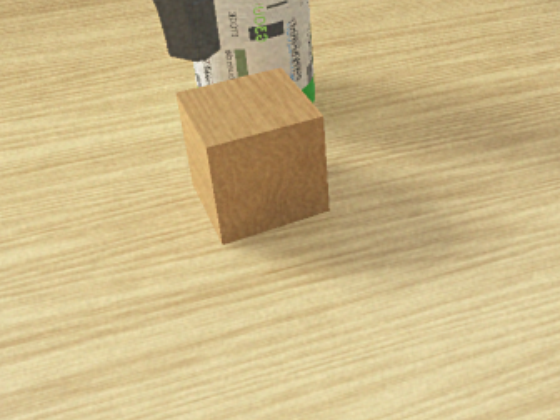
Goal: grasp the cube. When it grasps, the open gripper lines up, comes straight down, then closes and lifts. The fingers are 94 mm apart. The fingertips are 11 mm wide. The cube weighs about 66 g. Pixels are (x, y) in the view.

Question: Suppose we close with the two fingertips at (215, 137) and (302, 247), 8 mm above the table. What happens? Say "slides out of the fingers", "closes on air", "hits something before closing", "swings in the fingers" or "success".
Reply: success
